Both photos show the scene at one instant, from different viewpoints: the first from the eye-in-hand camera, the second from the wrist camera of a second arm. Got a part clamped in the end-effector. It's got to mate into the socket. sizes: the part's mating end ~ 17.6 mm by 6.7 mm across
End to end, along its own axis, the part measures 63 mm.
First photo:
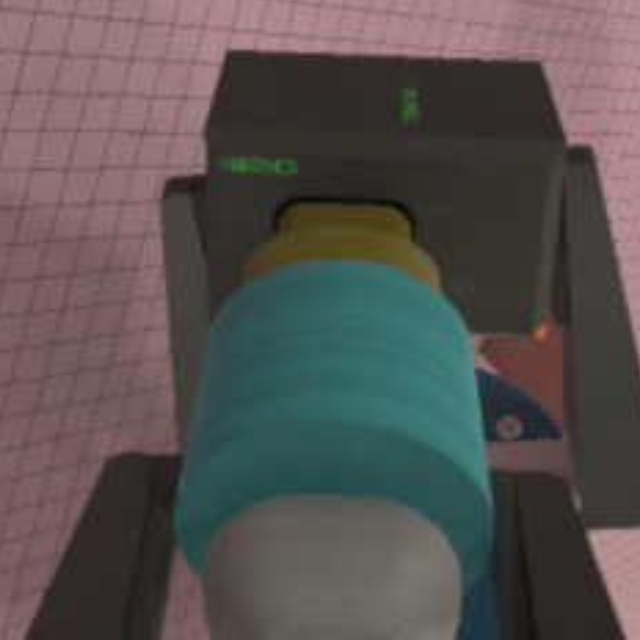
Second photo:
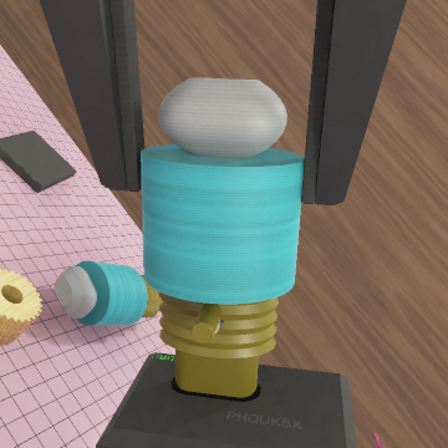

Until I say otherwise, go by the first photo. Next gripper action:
It's lined up and straight, so guide it straight in.
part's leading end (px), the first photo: (344, 225)
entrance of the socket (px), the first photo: (344, 224)
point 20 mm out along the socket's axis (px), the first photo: (340, 321)
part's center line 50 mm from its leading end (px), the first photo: (333, 534)
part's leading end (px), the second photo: (215, 385)
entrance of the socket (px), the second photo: (215, 386)
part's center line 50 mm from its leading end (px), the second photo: (222, 151)
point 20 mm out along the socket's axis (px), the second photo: (218, 301)
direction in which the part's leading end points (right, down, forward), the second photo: [-0.03, 0.95, 0.33]
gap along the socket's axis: 0 mm
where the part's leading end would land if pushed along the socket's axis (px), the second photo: (215, 386)
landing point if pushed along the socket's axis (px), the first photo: (344, 224)
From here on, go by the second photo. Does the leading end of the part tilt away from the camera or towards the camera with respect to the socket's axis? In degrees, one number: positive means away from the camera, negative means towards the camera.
0
